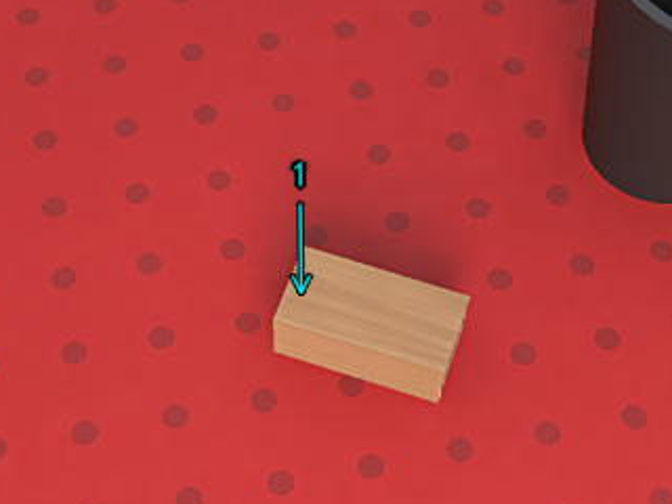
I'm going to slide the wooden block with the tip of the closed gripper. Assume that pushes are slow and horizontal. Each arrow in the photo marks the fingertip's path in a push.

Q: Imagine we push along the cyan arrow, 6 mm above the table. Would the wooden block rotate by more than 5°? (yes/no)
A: yes
